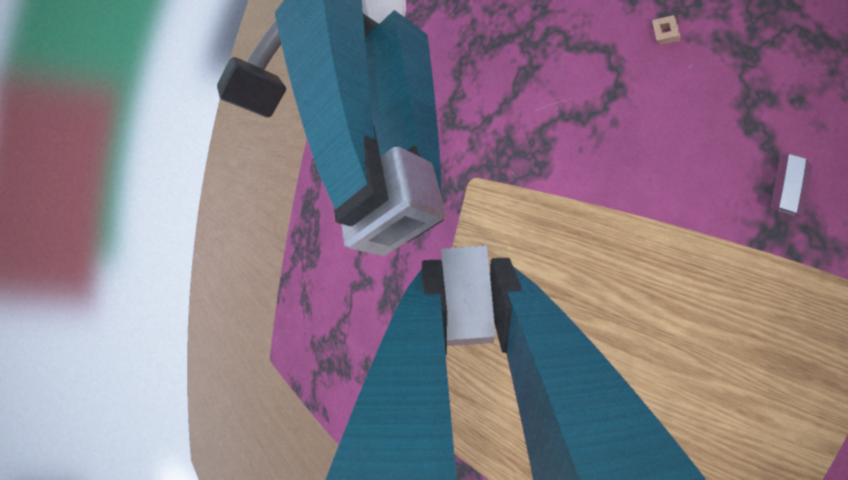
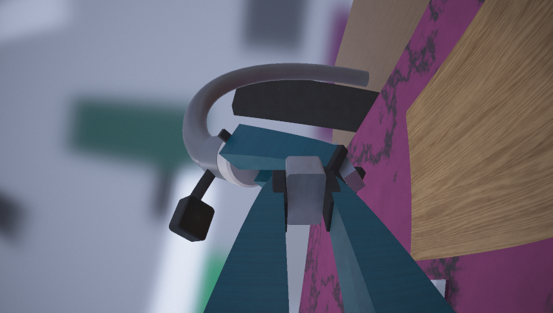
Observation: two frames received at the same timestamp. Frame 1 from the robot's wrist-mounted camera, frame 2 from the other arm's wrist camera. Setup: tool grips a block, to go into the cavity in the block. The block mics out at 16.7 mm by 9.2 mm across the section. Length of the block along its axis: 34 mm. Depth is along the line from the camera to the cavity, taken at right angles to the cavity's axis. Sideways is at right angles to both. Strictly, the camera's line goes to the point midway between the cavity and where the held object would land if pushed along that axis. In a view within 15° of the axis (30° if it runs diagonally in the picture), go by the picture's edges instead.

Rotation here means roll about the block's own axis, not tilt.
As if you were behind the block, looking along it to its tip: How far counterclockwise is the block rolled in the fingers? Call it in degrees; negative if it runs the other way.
5.7
